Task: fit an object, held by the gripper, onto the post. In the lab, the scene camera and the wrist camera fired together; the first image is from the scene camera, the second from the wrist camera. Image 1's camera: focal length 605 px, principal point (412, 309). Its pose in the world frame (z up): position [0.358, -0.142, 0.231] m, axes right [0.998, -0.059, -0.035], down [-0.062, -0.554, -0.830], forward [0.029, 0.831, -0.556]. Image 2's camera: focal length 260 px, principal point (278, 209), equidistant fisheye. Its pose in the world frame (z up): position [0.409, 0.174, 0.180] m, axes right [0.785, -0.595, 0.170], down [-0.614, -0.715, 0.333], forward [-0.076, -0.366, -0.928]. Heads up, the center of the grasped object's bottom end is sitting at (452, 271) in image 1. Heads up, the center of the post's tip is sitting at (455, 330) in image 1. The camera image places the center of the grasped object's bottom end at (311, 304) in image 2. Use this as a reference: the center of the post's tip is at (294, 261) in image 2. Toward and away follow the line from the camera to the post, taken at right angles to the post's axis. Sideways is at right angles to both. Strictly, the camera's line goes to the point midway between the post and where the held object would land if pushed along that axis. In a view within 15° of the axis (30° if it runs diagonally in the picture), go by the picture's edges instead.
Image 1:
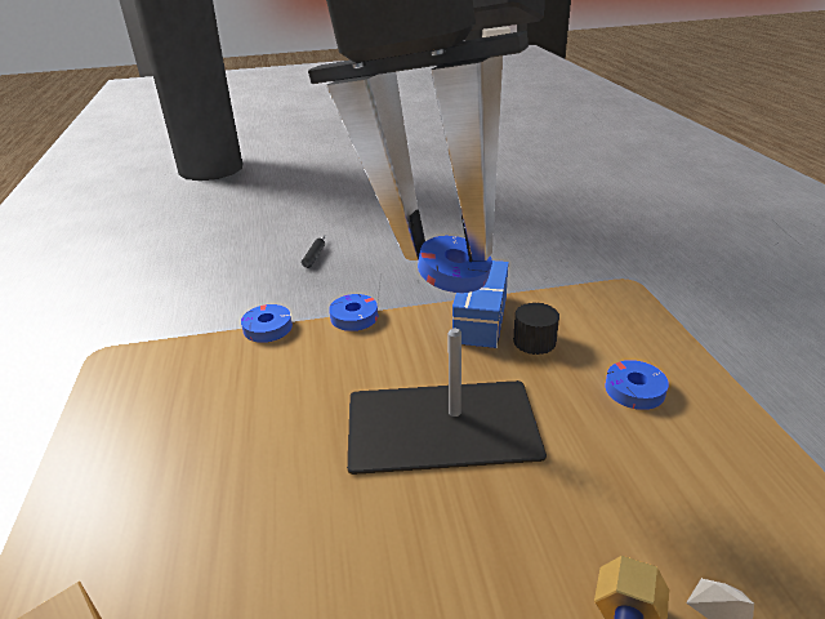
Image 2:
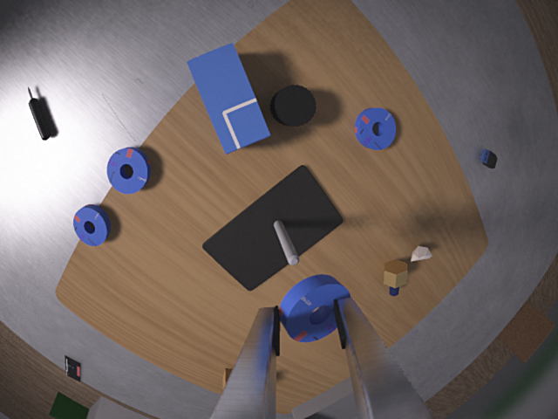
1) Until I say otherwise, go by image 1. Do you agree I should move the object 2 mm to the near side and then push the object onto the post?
No. That move goes the wrong way. Tilt the object's back end 11° left and 5° to the far side, pivoting on its leading end. Move the object 2 mm to the far side. Then guide it straight on.
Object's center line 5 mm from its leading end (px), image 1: (455, 262)
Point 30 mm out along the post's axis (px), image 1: (455, 277)
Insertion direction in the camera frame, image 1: [0.04, 0.83, 0.56]
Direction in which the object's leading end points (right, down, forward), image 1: [-0.15, 0.76, 0.63]
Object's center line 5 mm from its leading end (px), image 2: (316, 310)
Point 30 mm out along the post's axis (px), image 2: (308, 294)
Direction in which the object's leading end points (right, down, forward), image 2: [-0.37, -0.29, 0.88]
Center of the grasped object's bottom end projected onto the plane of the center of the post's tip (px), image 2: (294, 265)
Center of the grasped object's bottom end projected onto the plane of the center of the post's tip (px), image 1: (452, 333)
